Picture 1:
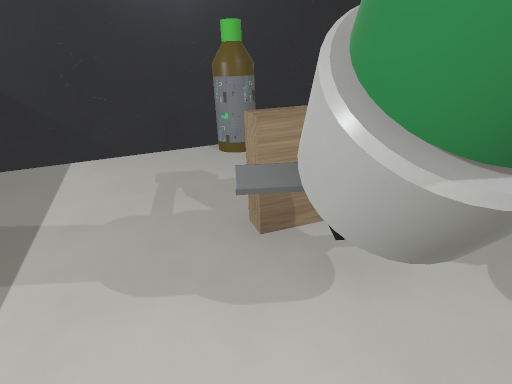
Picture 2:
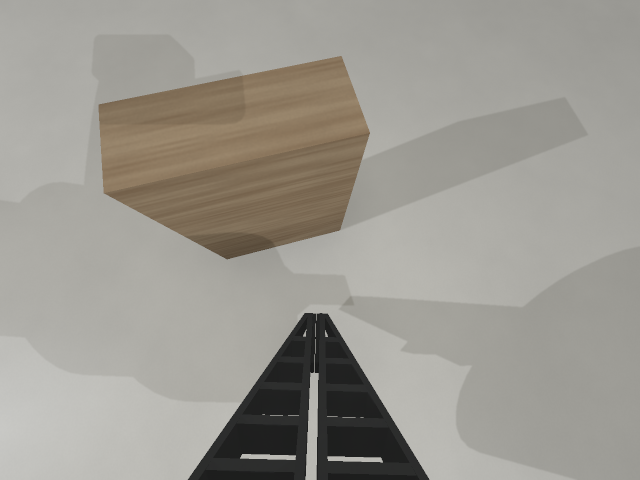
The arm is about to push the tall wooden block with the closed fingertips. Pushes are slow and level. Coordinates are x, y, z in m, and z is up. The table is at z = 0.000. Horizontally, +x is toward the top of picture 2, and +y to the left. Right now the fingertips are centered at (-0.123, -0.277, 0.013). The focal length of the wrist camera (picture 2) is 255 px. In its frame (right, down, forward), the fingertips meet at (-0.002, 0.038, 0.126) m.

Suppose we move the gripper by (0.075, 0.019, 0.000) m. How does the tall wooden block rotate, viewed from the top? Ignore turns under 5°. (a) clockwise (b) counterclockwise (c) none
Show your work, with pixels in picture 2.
The push goes from (316, 318) to (283, 180).
In picture 2, it goes mostly up.
The center of mass is at (265, 191). Projected to the push's height, it's at (276, 216).
The push's line passes right of the center of mass.
Pushing up, right of the center of mass, turns it counterclockwise.
Answer: b

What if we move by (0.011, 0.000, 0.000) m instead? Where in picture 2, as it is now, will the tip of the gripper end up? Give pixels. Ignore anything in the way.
(316, 294)

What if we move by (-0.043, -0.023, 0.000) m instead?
(366, 417)

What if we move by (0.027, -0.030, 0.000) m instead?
(372, 263)

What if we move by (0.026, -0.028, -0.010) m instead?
(366, 268)
